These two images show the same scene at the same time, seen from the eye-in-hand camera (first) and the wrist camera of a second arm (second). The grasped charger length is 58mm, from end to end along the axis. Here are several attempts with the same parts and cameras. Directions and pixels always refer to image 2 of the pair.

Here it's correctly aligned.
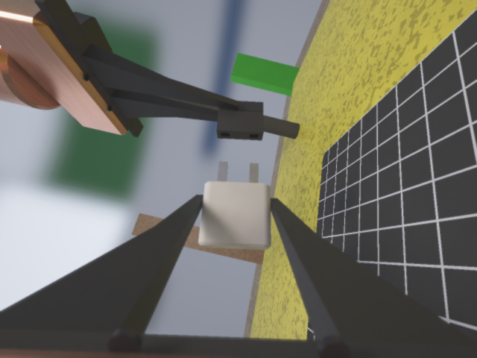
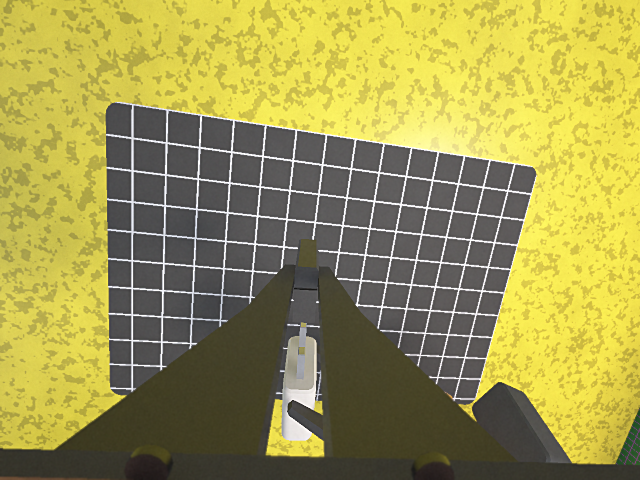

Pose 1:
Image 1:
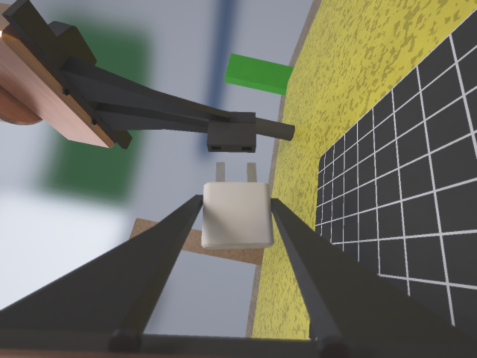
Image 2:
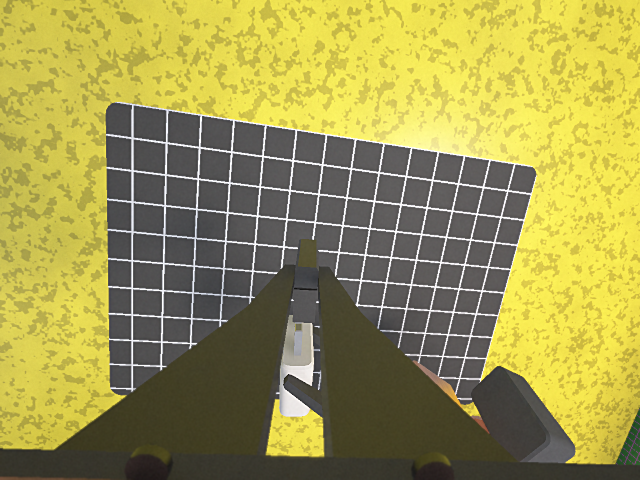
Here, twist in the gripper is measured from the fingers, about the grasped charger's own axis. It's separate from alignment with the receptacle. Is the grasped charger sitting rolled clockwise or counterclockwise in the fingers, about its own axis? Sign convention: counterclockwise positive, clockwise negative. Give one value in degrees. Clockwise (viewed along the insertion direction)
-2.7
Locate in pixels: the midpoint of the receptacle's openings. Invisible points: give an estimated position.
(304, 301)
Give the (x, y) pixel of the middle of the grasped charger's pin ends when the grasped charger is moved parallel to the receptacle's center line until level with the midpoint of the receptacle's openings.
(299, 298)

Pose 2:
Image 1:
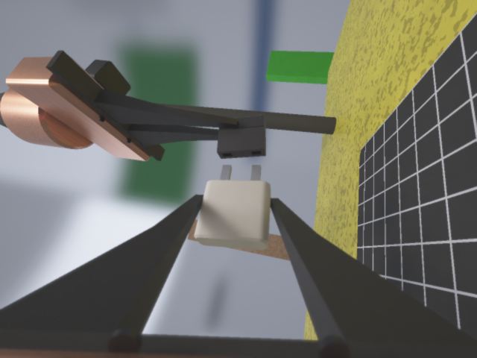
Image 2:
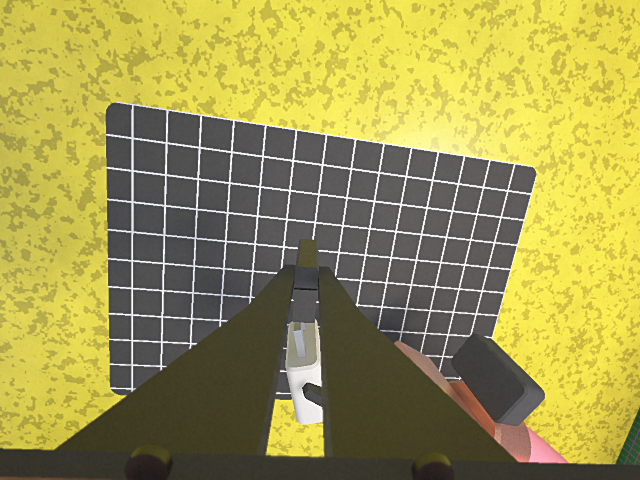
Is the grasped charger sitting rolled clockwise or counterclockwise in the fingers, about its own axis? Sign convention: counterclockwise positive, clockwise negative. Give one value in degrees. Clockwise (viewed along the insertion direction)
10.6
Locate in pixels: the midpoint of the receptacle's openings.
(304, 301)
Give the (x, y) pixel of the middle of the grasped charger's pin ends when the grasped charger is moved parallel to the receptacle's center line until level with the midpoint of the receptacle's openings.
(298, 301)
